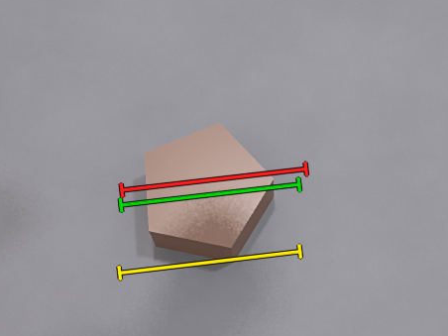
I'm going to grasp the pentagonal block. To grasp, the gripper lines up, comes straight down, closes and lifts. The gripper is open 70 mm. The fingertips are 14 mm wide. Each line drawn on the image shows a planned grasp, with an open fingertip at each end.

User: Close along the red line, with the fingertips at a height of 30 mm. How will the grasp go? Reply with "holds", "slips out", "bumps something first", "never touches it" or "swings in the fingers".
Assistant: never touches it
